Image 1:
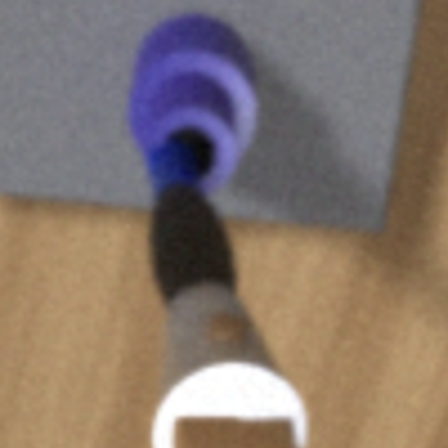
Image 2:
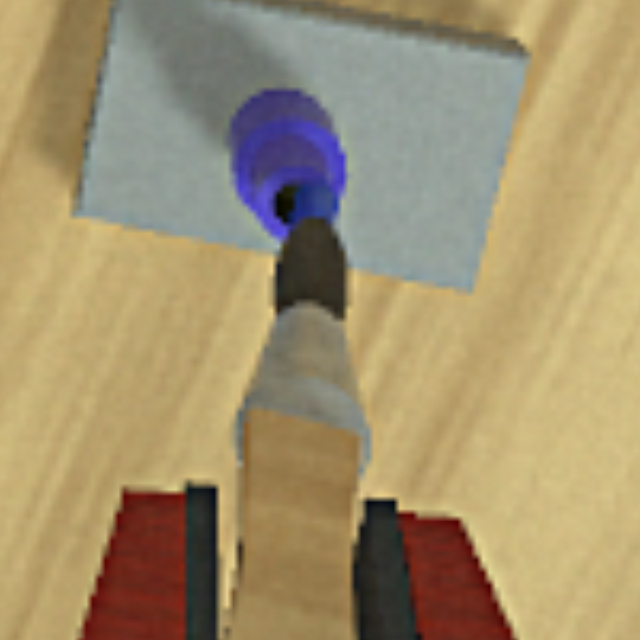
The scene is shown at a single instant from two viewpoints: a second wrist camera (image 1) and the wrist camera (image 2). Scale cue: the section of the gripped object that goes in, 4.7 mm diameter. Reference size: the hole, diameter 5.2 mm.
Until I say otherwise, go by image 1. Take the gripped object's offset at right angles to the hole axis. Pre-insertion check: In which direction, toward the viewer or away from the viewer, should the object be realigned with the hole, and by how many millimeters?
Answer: Toward the viewer, 1 mm
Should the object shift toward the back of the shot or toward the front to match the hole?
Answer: Toward the front
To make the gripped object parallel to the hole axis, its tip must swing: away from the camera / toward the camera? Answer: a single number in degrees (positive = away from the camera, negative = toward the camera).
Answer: -1
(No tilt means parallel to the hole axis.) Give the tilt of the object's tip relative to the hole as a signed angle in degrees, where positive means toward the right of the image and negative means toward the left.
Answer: -7°
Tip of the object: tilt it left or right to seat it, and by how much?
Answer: Right by 7°
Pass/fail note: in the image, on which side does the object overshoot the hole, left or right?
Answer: Left
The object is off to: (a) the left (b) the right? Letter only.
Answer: a
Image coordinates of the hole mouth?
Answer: (190, 153)
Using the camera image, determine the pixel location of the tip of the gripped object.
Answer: (170, 163)
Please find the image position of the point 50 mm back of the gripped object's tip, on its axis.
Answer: (229, 423)
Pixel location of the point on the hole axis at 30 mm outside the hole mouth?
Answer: (182, 295)
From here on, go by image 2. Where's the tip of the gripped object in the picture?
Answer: (315, 200)
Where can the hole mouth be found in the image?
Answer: (297, 204)
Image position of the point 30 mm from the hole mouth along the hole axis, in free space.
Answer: (325, 326)
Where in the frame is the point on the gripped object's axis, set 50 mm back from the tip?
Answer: (302, 429)
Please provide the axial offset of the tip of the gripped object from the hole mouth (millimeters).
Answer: 0 mm
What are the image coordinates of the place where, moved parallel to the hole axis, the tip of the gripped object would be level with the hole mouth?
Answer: (315, 199)
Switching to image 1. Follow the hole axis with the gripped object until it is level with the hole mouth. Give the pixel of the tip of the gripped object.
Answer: (170, 161)
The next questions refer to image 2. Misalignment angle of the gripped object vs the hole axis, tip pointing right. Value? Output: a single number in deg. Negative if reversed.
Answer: 6
